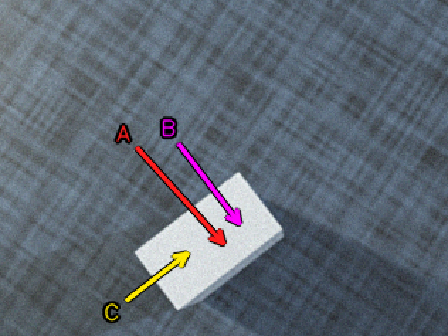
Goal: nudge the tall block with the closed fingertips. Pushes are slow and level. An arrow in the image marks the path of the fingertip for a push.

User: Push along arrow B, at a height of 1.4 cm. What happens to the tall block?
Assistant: It slides, and turns clockwise by about 20° (seen from above).
